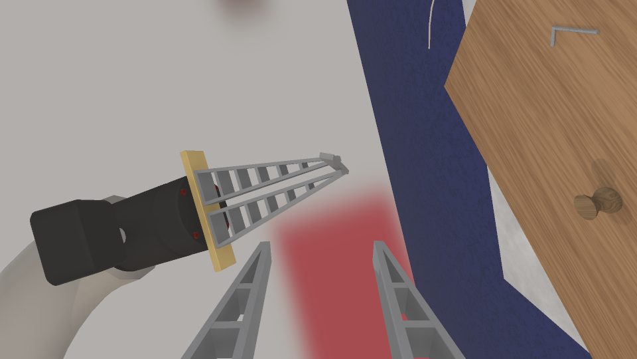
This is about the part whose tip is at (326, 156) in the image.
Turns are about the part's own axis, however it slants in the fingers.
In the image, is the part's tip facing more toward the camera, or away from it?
toward

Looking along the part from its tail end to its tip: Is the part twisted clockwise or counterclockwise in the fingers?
counterclockwise
